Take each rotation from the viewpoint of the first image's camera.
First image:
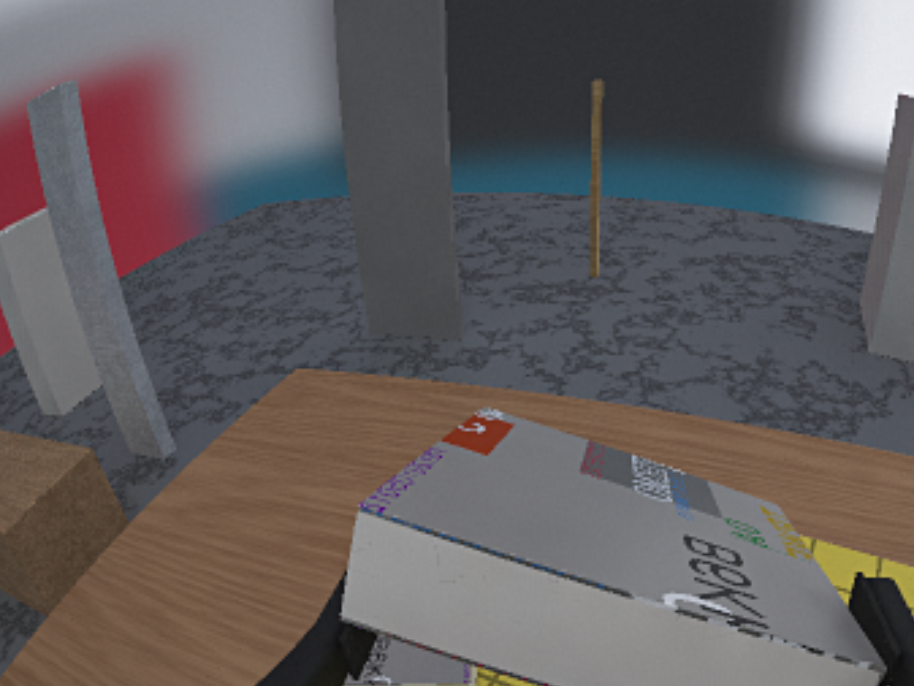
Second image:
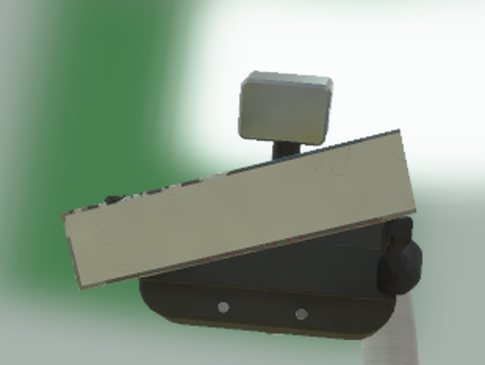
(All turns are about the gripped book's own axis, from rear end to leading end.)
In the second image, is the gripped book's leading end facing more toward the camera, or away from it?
toward
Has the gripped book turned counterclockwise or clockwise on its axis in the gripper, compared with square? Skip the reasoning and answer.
clockwise
